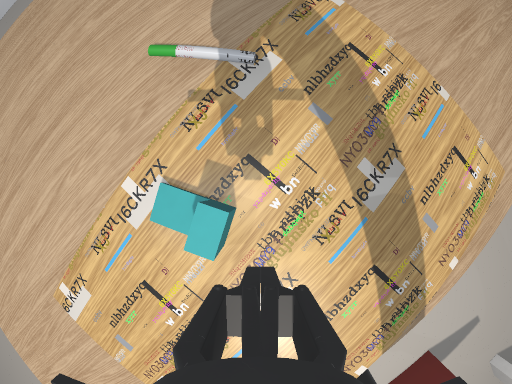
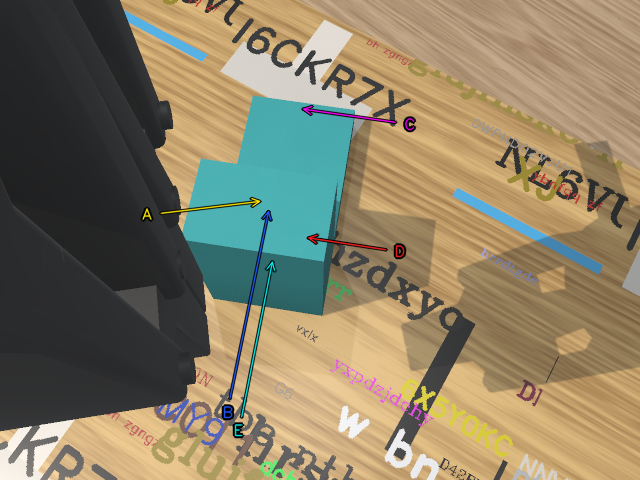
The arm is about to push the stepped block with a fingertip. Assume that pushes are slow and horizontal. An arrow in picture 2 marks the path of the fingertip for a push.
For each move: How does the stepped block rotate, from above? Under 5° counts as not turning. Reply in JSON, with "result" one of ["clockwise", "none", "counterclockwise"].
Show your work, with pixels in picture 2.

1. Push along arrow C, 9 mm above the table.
Center of mass: (276, 221)
Path: (395, 122) to (303, 109)
Looking along the push, its line passes 63 mm right of the center of mass.
Pushing on the right turns it counterclockwise.
Answer: {"result": "counterclockwise"}
